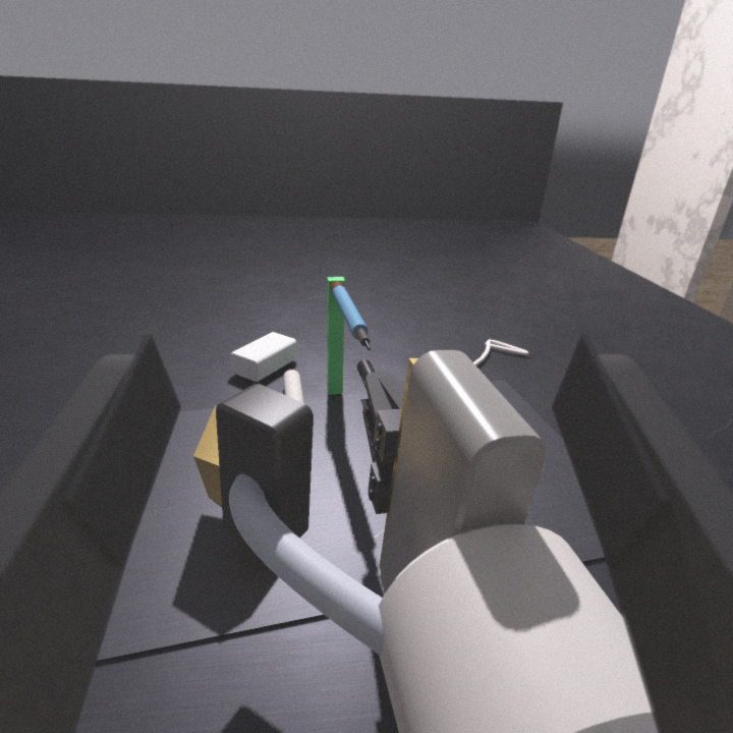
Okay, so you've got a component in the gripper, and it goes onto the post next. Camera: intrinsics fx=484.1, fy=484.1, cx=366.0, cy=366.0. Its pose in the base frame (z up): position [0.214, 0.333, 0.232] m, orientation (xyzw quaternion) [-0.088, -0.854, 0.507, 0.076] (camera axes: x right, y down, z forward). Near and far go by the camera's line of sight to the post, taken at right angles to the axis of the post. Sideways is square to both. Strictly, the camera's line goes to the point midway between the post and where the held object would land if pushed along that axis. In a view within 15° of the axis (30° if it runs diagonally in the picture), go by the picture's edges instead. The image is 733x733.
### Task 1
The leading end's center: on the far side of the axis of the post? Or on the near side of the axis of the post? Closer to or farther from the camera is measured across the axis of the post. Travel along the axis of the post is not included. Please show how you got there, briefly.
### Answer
Leading end at (363, 366), post at (369, 349)
Gap along the axis ≈ 2.9 mm
Pushed straight on, it lands at (362, 363)
Its miss has a component of 10.4 px to the far side
Scale that way ≈ 1.39 px/mm
Offset = 10.4 / 1.39 = 7.5 mm
Answer: far side
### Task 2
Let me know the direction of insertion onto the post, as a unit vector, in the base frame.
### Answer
[0.00, -1.00, 0.00]
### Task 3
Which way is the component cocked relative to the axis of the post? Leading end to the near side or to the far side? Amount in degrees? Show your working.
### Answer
If it were straight, the component would be seen about 31° from end-on
It's seen about 31° from end-on
Its rear end leans 31 - 31 = 0°
Answer: 0°
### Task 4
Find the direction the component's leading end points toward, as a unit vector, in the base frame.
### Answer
[0.00, -1.00, 0.00]
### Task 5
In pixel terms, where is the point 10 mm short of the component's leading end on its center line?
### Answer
(367, 373)
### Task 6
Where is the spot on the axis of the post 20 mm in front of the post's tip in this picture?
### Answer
(377, 364)
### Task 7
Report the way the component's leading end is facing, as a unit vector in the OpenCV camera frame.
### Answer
[-0.23, -0.47, 0.85]
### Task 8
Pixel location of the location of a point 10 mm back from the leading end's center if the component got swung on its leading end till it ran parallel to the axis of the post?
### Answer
(367, 373)
